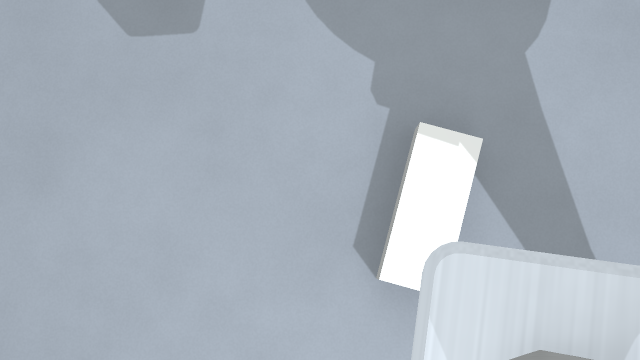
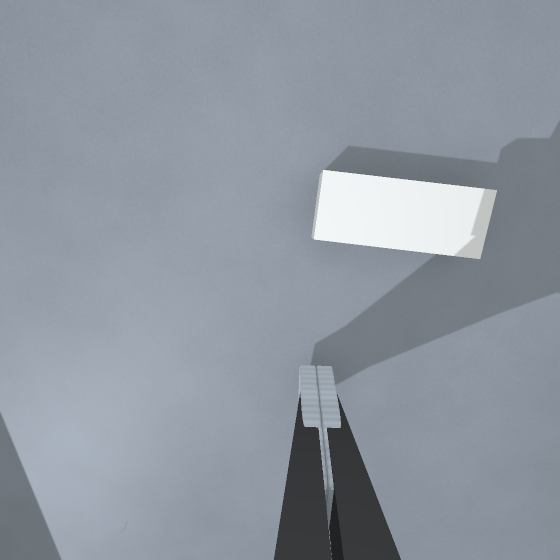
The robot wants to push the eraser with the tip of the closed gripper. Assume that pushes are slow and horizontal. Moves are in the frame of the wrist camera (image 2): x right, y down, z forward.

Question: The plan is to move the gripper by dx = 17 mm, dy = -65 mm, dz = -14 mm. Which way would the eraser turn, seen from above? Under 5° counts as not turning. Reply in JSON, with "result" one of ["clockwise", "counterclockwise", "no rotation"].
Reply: {"result": "clockwise"}
